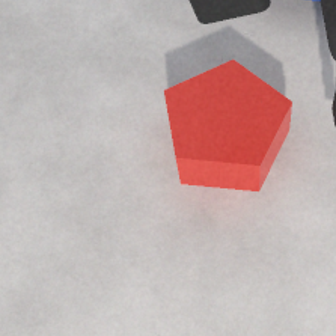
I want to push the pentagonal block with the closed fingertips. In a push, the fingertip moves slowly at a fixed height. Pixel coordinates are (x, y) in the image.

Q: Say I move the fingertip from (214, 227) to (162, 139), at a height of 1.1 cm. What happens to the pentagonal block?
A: It slides, and turns clockwise by about 35° (seen from above).
